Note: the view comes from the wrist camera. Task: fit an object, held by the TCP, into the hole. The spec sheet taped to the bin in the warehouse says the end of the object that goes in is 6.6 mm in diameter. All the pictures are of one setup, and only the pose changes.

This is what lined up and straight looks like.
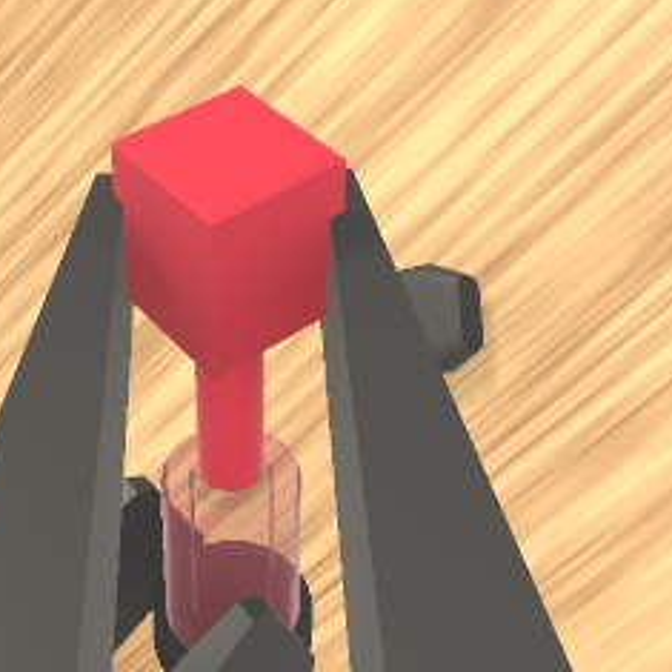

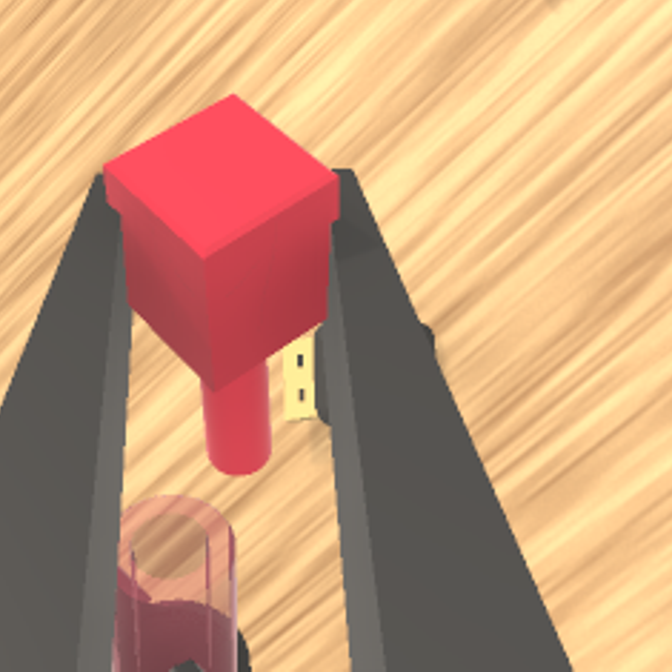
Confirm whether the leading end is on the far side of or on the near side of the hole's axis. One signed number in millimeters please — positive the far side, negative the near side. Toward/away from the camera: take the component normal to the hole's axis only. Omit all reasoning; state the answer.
0
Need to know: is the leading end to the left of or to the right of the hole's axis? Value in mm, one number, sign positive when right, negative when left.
7
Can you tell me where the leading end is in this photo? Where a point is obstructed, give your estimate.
[239, 453]
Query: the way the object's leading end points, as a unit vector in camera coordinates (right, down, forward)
[0.05, 0.80, 0.59]
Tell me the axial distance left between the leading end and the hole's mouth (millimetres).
13 mm

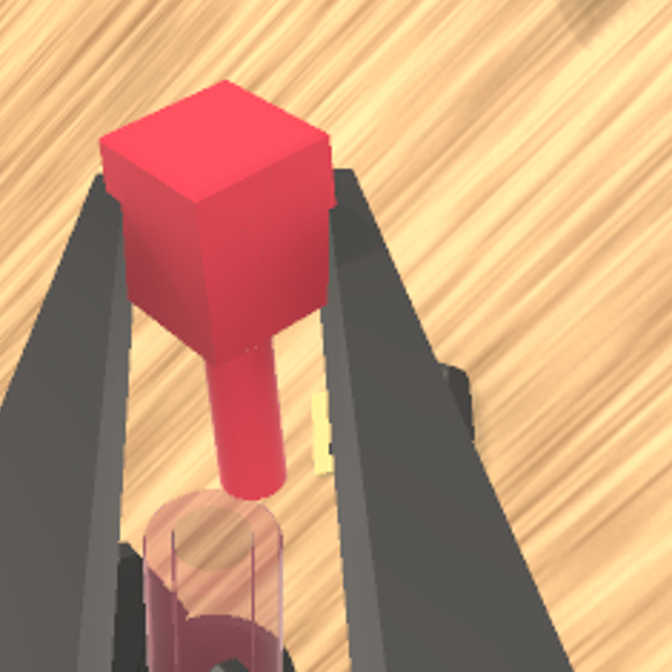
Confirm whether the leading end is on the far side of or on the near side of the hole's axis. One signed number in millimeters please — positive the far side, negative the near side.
0
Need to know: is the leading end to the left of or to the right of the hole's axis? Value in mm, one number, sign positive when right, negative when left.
4
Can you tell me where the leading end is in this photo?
[254, 481]
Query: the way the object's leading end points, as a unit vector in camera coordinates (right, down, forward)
[0.10, 0.90, 0.42]
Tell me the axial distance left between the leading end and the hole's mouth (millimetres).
7 mm

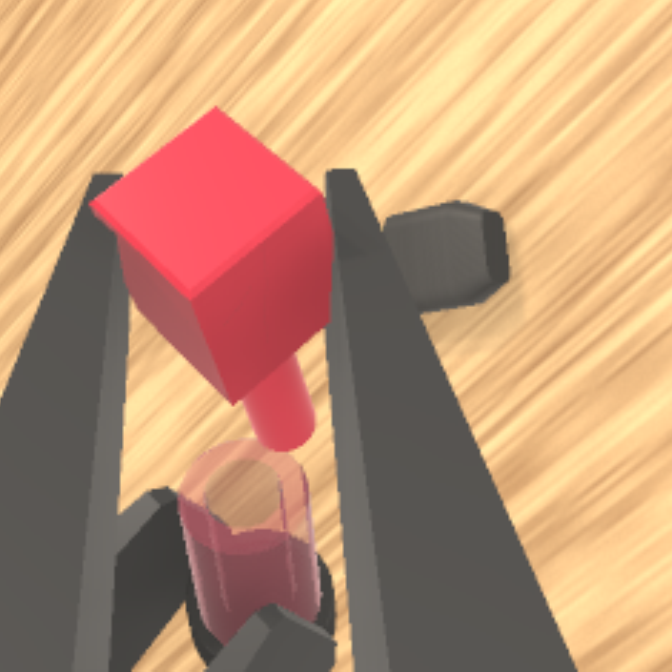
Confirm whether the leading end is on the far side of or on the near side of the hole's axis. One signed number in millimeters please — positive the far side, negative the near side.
1
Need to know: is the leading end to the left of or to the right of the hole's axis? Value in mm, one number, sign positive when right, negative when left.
5
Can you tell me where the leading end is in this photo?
[286, 425]
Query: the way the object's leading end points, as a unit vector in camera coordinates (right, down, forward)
[0.20, 0.70, 0.68]
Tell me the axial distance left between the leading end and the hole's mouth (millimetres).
9 mm
